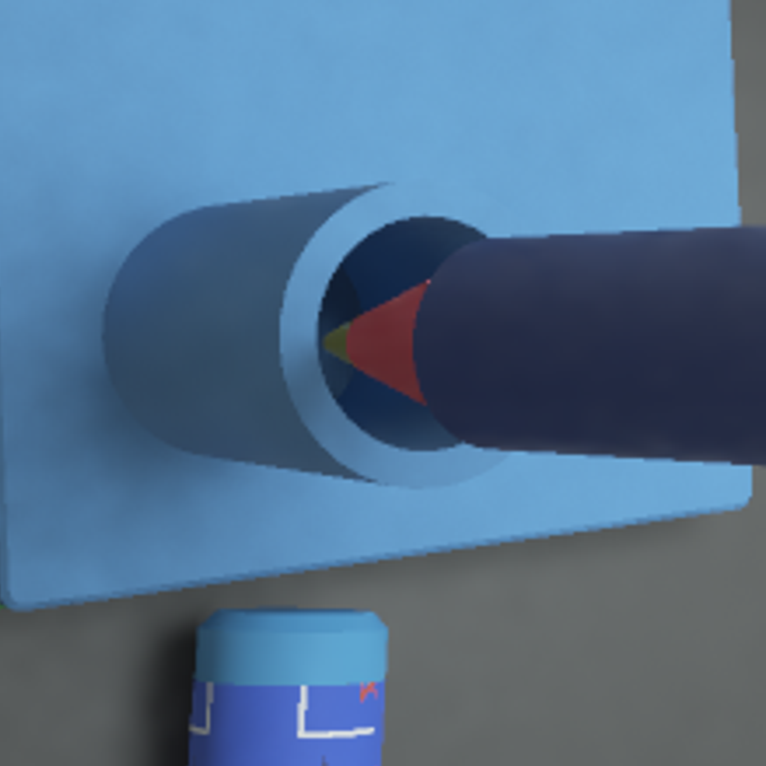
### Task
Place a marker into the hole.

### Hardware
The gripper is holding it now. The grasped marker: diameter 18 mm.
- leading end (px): (331, 342)
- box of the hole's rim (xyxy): [317, 216, 533, 451]
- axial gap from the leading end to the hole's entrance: 2.6 mm
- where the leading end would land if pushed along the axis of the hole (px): (320, 342)

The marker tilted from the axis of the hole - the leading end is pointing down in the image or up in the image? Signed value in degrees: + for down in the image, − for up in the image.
0.5

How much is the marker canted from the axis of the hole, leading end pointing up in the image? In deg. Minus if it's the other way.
-0.5

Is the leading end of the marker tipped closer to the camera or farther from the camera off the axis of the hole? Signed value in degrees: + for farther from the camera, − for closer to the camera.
-12.3

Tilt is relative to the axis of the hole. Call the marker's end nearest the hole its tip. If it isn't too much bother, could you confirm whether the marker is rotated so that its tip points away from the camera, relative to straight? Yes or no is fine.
No

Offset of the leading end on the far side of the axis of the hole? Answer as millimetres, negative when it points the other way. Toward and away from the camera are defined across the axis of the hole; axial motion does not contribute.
-11.0
